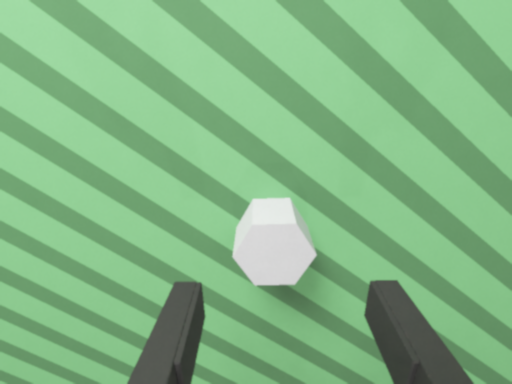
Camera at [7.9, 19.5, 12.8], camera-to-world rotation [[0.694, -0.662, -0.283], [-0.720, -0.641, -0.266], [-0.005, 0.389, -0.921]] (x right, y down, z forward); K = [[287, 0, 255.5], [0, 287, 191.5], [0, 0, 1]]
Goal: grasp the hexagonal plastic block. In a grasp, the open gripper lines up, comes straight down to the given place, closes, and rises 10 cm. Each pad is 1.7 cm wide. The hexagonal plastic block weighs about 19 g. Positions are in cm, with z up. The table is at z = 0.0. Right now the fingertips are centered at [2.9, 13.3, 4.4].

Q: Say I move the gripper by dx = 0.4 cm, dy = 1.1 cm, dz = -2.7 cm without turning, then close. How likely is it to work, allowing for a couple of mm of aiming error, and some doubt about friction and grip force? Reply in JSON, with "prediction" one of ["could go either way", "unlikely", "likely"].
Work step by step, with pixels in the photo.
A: Open fingertips: [202, 237] and [338, 235]
Their height above the table: 1.7 cm
Way in: clear.
The fingers overlap it by 0.8 cm from their tips.
Width at the pads: 3.5 cm
Once gripped, the pads press on it head-on.
Weight: about 19 g
Center of mass: [273, 239], 0.4 cm horizontally from the middle of where it's gripped
The pads can hold that.
Answer: {"prediction": "likely"}

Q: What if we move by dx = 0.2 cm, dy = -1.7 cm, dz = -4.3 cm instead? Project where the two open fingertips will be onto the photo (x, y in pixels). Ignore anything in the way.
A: [244, 254] and [360, 253]

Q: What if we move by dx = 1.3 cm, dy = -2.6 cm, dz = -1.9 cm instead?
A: [275, 283] and [412, 282]

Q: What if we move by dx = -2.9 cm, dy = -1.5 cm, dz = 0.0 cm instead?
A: [188, 357] and [333, 356]

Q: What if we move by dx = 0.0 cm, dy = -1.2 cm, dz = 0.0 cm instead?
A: [228, 316] and [386, 315]
